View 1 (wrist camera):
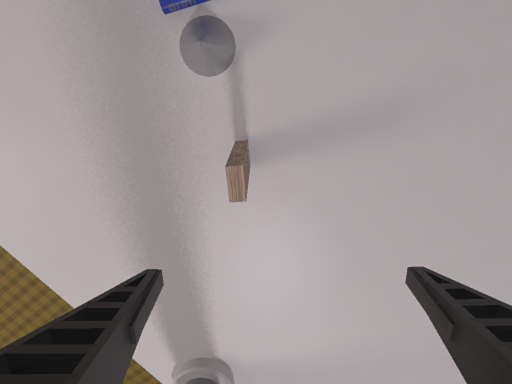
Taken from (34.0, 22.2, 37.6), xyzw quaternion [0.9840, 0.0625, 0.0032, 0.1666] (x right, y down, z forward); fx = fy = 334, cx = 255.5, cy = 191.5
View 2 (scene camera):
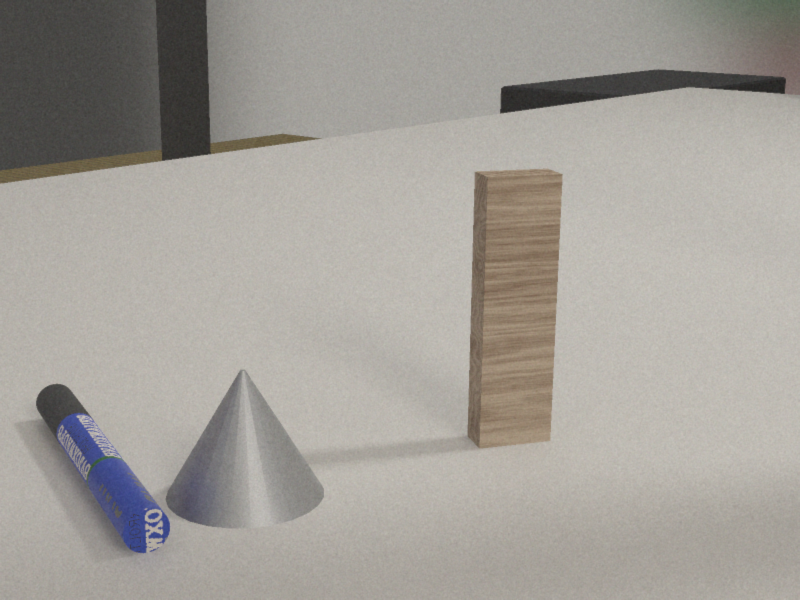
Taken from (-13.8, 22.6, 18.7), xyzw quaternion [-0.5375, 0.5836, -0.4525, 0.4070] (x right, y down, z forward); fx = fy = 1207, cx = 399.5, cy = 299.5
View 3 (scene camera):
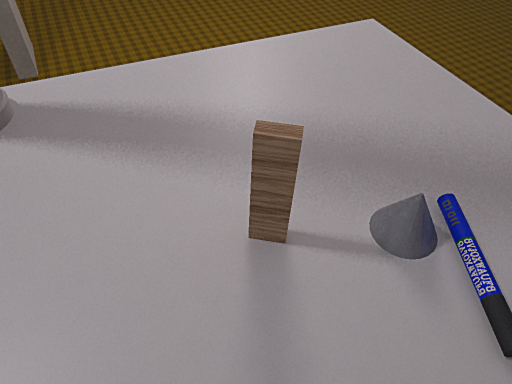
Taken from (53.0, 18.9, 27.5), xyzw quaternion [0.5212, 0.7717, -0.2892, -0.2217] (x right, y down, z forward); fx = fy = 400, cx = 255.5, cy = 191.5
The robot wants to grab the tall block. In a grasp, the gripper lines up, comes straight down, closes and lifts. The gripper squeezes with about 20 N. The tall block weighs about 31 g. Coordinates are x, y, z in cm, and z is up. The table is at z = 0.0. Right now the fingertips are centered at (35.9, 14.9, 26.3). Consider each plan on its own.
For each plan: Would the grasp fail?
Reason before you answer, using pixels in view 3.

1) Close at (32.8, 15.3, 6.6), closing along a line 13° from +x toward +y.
Open fingertips: (293, 236) and (302, 142)
Their height above the table: 6.6 cm
Way in: clear.
The fingers overlap it by 4.6 cm from their tips.
Width at the pads: 1.4 cm
Once gripped, the pads press on it head-on.
Weight: about 31 g
Center of mass: (272, 189), 1.6 cm horizontally from the middle of where it's gripped
The pads can hold that.
Answer: No

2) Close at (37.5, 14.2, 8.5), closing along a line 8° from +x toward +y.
Open fingertips: (245, 273) and (277, 158)
Their height above the table: 8.5 cm
Way in: a finger hits the tall block at (286, 127).
Answer: Yes

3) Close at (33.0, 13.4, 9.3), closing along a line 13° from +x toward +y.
Open fingertips: (268, 203) and (282, 111)
Their height above the table: 9.3 cm
Way in: clear.
The fingers overlap it by 2.0 cm from their tips.
Width at the pads: 1.4 cm
Once gripped, the pads press on it head-on.
Weight: about 31 g
Center of mass: (272, 189), 0.0 cm horizontally from the middle of where it's gripped
The pads can hold that.
Answer: No

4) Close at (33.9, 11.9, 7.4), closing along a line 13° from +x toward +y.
Open fingertips: (239, 225) and (258, 132)
Their height above the table: 7.4 cm
Way in: clear.
The fingers overlap it by 3.8 cm from their tips.
Width at the pads: 1.5 cm
Once gripped, the pads press on it head-on.
Weight: about 31 g
Center of mass: (272, 189), 1.5 cm horizontally from the middle of where it's gripped
The pads can hold that.
Answer: No

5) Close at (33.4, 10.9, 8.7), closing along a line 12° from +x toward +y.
Open fingertips: (225, 202) and (251, 112)
Their height above the table: 8.7 cm
Way in: clear.
Between the pads: nothing. They close 0.6 cm to the side of it.
Answer: Yes
